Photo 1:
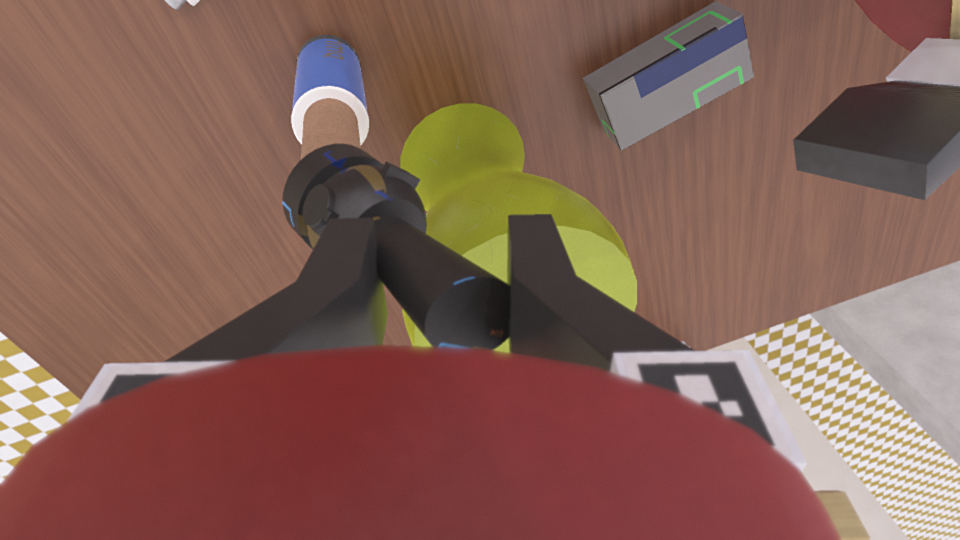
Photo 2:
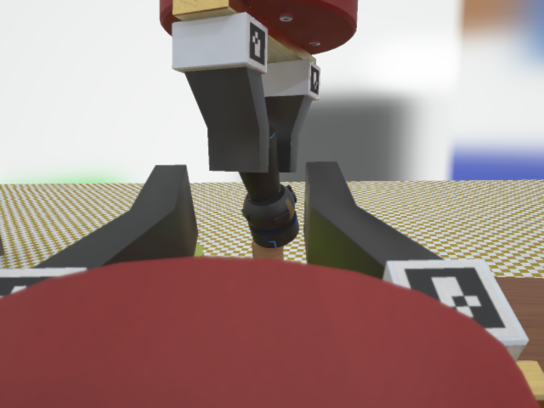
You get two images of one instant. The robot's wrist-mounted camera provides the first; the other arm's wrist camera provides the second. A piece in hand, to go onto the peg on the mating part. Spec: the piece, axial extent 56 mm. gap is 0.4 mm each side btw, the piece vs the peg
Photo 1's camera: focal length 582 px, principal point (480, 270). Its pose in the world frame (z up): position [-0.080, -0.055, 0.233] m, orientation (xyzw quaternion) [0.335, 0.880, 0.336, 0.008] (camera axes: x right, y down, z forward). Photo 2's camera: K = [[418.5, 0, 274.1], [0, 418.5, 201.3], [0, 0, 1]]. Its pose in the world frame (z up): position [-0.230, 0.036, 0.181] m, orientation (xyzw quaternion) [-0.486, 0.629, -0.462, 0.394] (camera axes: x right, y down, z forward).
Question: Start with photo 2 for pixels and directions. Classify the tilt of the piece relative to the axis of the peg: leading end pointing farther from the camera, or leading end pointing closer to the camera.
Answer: Farther

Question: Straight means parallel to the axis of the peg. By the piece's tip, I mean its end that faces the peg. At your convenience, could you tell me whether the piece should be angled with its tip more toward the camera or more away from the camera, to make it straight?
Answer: Toward

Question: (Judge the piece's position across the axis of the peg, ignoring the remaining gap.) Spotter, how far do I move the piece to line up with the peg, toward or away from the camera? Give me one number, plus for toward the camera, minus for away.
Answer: -3.3 mm

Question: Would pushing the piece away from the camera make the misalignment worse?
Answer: No

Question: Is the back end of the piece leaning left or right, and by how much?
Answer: Left, 9°

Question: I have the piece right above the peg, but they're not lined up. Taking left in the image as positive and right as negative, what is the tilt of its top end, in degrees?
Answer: 9°
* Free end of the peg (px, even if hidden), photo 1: (333, 200)
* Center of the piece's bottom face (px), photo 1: (334, 194)
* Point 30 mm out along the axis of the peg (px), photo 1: (335, 272)
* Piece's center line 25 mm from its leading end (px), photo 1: (386, 240)
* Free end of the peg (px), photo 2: (267, 241)
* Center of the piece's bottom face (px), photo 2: (275, 231)
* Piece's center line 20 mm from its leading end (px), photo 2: (267, 201)
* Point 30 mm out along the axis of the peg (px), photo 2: (264, 186)
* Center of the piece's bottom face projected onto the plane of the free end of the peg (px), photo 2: (276, 243)
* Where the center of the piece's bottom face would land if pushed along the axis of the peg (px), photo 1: (333, 180)

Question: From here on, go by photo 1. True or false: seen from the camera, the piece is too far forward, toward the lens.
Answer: True

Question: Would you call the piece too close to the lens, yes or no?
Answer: Yes
